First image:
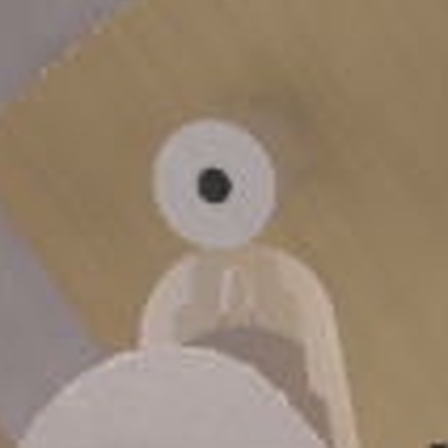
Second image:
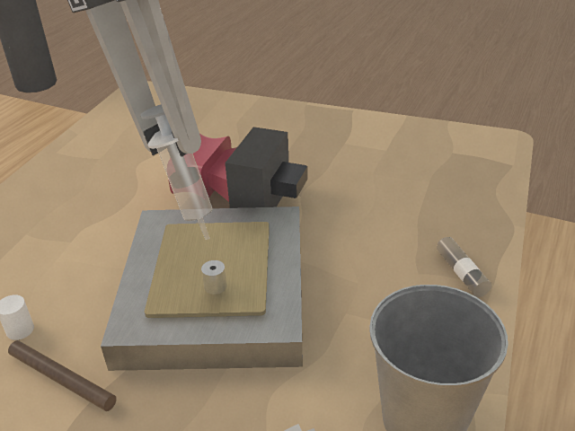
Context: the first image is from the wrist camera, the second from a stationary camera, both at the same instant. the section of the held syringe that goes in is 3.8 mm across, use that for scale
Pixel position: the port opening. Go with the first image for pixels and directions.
(213, 185)

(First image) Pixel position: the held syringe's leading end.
(236, 280)

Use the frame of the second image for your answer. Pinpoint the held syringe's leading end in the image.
(207, 238)

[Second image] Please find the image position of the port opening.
(213, 267)

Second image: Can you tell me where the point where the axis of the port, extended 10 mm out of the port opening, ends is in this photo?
(211, 255)

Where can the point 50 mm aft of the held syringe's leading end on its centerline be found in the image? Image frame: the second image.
(180, 165)

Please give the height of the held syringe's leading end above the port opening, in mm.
16.0 mm

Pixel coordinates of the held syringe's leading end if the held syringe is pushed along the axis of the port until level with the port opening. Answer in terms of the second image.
(210, 258)

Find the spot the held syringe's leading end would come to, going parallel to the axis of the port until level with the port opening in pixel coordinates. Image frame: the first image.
(279, 240)

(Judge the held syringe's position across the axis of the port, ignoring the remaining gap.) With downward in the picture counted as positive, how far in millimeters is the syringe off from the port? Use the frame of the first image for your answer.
+5.6 mm

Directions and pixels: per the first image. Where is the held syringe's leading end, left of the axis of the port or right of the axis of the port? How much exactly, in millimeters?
right, 7.7 mm

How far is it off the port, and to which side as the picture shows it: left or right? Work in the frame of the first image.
7.7 mm to the right

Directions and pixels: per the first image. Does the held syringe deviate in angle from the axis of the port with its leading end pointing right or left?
left

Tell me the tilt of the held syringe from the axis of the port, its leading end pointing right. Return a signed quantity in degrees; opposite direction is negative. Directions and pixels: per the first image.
-18
